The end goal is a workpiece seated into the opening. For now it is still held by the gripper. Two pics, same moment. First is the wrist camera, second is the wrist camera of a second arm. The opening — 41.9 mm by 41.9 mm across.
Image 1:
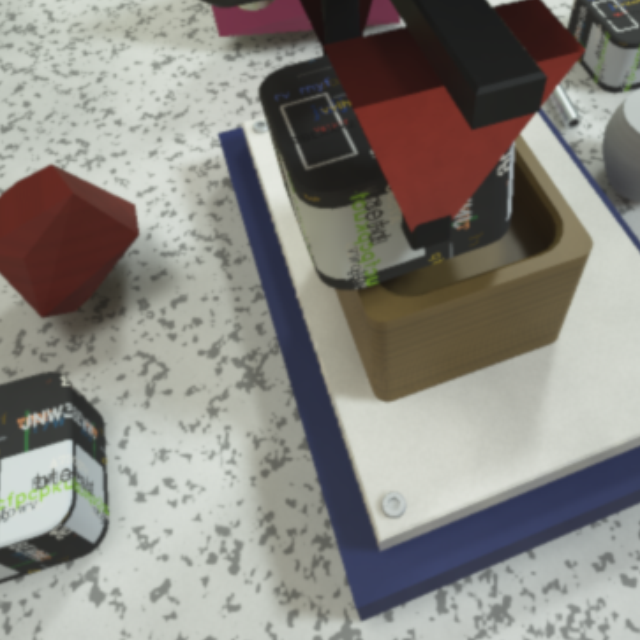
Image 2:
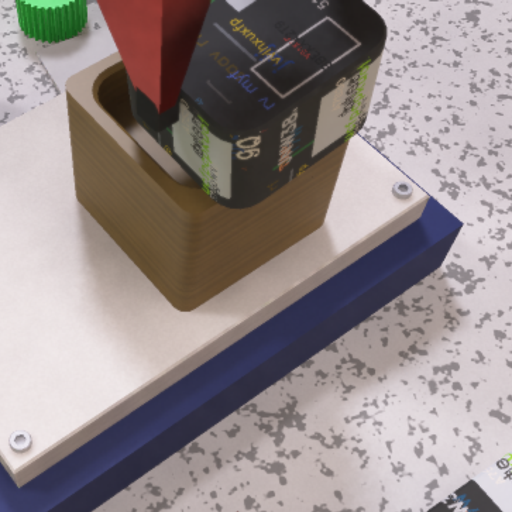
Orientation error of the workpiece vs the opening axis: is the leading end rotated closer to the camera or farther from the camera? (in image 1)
Closer
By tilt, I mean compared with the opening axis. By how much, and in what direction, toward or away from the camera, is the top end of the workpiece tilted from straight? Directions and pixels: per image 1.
6° away from the camera
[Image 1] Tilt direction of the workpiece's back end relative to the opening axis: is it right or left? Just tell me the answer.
Left
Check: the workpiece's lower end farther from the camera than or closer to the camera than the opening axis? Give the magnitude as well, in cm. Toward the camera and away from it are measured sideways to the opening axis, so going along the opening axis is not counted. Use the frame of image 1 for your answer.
Closer, 0.5 cm
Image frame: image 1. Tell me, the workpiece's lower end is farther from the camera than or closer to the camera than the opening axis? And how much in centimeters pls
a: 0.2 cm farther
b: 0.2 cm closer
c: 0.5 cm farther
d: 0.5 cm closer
d
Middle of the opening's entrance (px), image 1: (440,196)
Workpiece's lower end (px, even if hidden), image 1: (391,199)
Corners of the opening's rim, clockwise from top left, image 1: (324,156), (485,111), (571,240), (384,301)
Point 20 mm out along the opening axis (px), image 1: (444,134)
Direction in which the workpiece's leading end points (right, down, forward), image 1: [0.09, 0.70, 0.71]
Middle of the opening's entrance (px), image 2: (209,97)
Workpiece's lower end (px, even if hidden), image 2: (246,111)
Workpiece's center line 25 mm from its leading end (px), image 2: (250,30)
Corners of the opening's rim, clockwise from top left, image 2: (84,84), (221,11), (337,110), (194,196)
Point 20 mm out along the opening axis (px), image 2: (216,28)
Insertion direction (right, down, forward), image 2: [0.03, 0.49, 0.87]
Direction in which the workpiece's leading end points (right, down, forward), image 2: [0.11, 0.40, 0.91]
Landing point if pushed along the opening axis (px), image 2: (244,126)
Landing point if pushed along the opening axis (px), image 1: (391,213)
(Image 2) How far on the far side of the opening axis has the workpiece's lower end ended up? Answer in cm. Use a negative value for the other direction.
-0.8
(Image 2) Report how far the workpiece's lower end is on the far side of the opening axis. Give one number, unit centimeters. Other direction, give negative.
-0.8
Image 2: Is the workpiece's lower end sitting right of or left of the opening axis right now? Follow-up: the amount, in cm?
Right, 0.9 cm
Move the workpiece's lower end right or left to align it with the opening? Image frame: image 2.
Left
